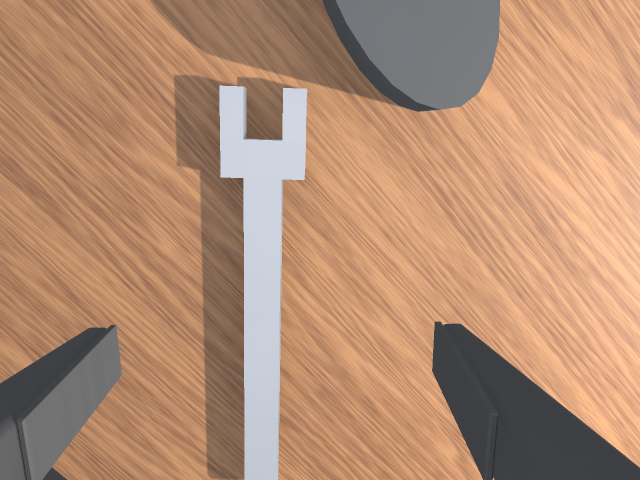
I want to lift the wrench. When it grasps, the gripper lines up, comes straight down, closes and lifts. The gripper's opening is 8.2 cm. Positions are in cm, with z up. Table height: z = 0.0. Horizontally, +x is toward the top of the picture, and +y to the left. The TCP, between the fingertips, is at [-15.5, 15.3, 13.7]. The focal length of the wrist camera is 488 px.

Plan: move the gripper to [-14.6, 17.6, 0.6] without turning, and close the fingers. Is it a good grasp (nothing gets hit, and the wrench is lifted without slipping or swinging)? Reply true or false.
true

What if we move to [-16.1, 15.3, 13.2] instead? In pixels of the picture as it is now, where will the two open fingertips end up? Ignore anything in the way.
[128, 362] and [427, 359]

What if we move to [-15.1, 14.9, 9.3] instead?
[177, 281] and [413, 278]
